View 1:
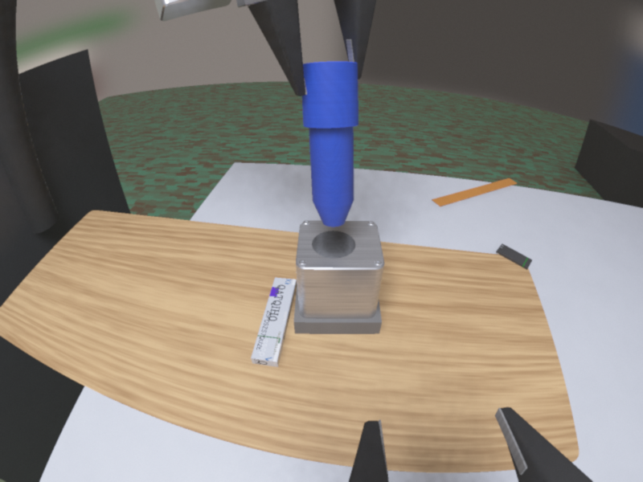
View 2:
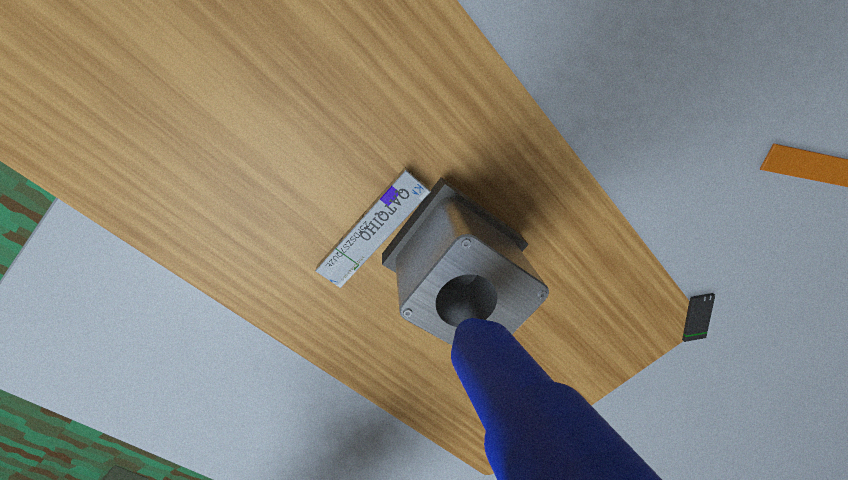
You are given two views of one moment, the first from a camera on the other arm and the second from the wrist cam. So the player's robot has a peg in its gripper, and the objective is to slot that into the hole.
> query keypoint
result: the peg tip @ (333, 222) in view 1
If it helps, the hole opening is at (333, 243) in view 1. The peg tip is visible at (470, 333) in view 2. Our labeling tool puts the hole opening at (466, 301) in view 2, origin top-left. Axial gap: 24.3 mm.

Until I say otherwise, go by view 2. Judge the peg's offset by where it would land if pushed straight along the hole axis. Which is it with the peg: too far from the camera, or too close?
Too far from the camera, 1.8 mm.

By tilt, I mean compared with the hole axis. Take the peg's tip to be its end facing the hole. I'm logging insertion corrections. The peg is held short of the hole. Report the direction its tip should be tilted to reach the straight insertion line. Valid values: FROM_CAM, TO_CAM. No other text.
TO_CAM

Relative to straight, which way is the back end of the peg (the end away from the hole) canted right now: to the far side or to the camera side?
Camera side

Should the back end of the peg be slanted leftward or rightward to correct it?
It should be slanted leftward.

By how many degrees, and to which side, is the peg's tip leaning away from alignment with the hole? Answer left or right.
9 degrees, left

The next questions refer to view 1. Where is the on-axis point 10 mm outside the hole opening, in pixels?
(334, 234)

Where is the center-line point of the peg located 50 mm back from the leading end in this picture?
(331, 157)

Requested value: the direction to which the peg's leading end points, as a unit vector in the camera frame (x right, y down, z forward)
[0.04, 0.90, 0.43]

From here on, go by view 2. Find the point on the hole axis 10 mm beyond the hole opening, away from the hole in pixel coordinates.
(470, 312)

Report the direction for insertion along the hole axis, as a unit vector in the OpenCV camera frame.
[-0.11, -0.42, 0.90]

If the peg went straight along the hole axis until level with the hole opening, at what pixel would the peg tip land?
(461, 306)

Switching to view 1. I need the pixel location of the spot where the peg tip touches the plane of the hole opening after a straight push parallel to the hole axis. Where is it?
(333, 247)
